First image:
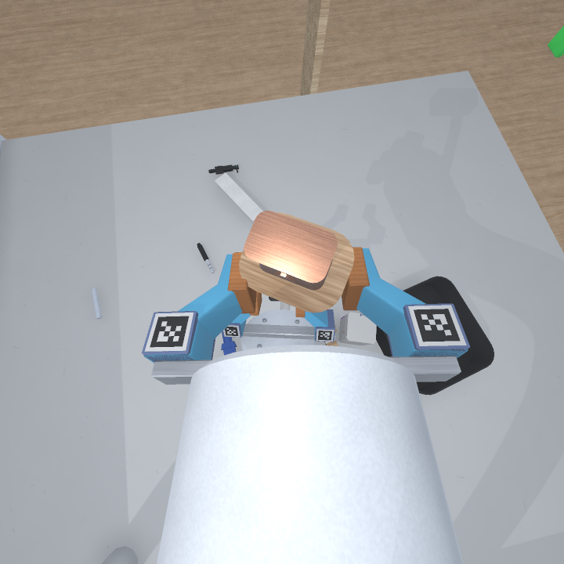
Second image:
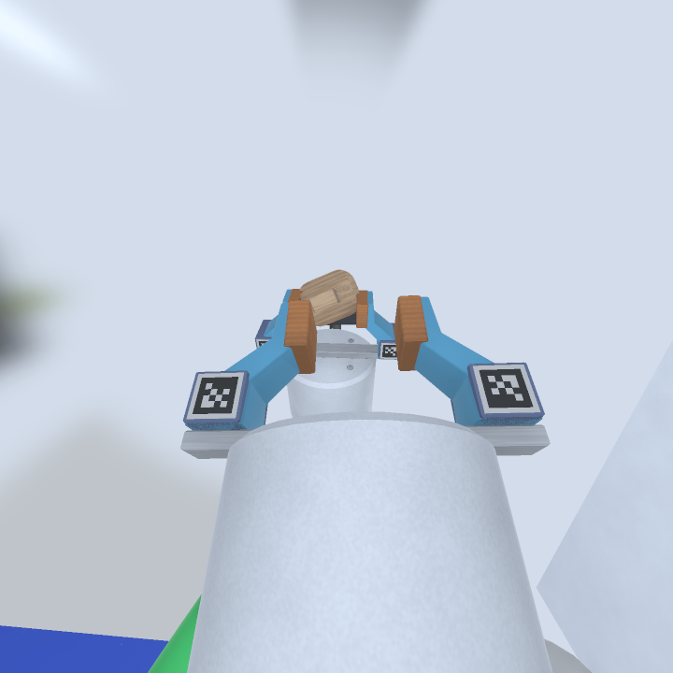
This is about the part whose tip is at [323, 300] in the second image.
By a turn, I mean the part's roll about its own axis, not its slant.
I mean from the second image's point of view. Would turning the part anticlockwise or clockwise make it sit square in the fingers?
clockwise

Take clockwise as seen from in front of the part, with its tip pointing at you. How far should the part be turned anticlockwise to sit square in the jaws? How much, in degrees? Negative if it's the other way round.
-24

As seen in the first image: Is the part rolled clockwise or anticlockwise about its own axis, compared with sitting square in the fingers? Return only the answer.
clockwise
